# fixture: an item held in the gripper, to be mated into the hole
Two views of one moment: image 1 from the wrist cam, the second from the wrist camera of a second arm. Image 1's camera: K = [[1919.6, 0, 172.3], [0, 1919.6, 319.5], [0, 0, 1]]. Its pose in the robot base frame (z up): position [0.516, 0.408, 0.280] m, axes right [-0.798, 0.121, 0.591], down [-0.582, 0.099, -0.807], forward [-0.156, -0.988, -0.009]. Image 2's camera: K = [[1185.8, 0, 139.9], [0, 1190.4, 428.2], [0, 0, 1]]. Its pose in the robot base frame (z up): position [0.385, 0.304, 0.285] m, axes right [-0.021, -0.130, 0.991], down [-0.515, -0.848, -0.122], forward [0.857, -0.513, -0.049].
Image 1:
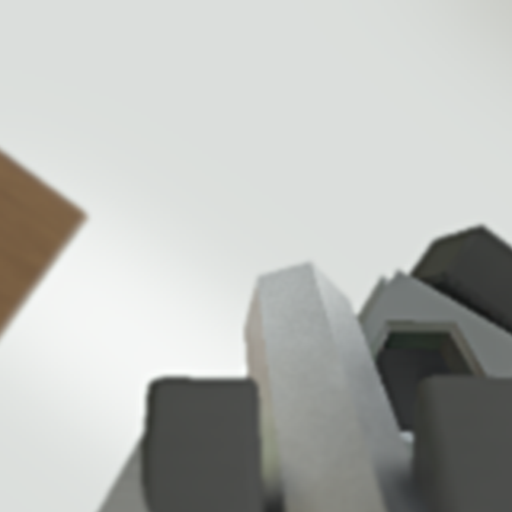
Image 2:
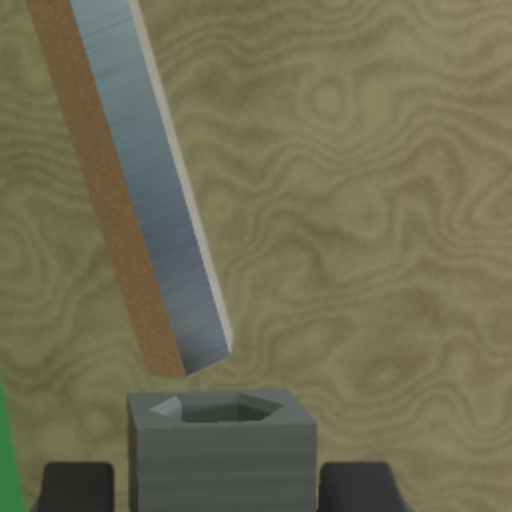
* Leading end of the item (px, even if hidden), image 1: [296, 312]
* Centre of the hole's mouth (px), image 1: [420, 380]
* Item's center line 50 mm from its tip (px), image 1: [331, 475]
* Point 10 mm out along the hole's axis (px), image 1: [430, 363]
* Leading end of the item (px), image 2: [192, 358]
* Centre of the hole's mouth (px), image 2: [216, 407]
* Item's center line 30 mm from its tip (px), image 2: [95, 41]
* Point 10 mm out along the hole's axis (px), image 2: [216, 289]
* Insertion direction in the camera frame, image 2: [0.02, 0.97, 0.25]
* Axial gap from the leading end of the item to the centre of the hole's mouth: 1.9 mm
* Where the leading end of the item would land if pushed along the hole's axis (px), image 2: [192, 378]
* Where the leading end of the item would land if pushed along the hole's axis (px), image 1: [295, 316]

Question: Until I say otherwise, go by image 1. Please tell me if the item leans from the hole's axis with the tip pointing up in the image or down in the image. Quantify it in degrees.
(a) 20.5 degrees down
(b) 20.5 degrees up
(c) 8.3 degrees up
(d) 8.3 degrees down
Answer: b

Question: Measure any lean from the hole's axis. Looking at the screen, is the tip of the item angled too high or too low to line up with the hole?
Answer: Too high

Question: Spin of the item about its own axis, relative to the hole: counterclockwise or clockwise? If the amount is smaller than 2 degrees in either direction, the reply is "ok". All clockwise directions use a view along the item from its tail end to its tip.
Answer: Counterclockwise

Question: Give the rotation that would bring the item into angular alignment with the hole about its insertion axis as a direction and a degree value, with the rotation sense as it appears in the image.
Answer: clockwise 16.8 deg

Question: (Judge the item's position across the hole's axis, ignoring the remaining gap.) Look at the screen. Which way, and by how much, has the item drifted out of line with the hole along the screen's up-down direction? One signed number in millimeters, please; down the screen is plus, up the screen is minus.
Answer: -5.5 mm

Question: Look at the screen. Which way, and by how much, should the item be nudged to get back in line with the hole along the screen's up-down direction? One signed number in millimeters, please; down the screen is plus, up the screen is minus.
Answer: +5.5 mm

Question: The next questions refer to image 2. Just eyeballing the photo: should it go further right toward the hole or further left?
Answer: It should go further right.

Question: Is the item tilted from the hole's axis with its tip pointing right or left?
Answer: Right

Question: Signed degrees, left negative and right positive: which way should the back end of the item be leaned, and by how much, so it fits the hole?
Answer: +15.1°

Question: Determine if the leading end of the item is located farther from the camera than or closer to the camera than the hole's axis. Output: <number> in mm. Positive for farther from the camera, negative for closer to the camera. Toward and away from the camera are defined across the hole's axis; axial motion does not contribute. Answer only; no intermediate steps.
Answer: +11.5
